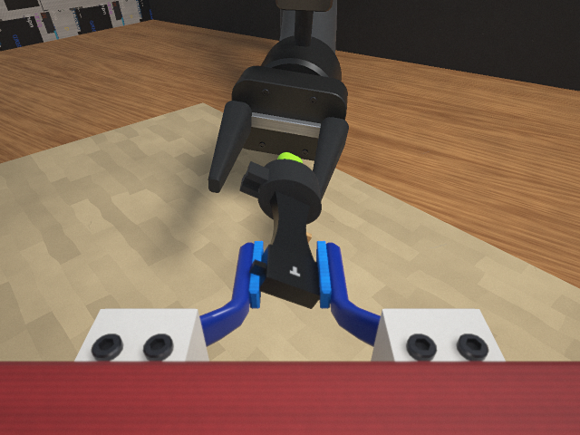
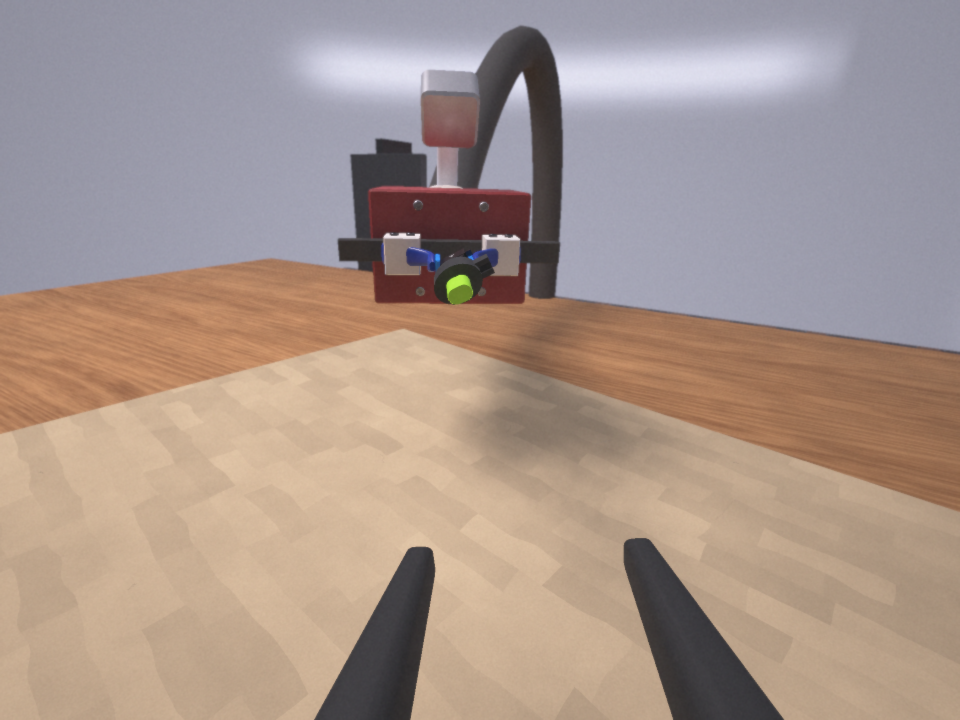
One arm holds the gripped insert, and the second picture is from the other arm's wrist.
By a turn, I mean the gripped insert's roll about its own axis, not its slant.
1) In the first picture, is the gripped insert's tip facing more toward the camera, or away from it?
away

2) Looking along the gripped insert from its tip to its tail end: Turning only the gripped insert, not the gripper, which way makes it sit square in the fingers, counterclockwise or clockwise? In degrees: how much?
clockwise, 27°

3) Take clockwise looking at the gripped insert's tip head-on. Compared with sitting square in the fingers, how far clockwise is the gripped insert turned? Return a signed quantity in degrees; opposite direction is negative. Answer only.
-27
